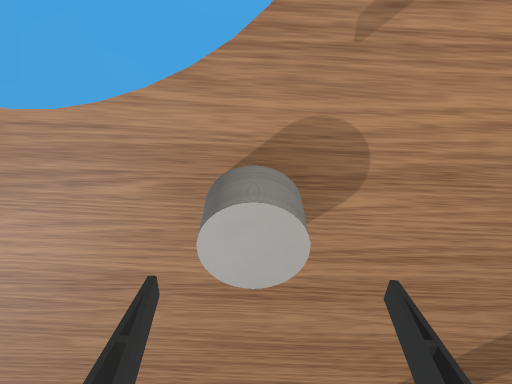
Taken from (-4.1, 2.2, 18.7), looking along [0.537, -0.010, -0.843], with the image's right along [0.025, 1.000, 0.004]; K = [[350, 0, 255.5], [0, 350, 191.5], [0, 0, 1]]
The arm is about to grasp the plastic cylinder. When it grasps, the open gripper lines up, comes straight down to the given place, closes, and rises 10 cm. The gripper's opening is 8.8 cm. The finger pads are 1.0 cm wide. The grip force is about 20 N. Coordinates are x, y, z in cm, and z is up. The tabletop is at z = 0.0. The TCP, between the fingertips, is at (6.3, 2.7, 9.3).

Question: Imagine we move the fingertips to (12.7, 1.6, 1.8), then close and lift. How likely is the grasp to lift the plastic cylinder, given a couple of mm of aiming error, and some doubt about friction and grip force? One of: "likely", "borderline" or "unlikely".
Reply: unlikely

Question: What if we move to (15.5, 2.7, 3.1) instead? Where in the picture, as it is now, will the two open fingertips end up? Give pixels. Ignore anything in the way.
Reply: (203, 310) and (333, 312)

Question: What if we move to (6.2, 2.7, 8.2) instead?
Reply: (164, 262) and (377, 266)

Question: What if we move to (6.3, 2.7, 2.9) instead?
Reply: (185, 194) and (348, 197)

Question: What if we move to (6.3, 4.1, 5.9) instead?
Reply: (204, 229) and (393, 233)

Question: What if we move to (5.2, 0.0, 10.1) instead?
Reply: (70, 280) and (322, 285)

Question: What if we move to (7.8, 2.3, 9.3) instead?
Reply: (155, 312) and (371, 315)

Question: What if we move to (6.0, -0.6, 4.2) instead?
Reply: (115, 204) and (291, 208)
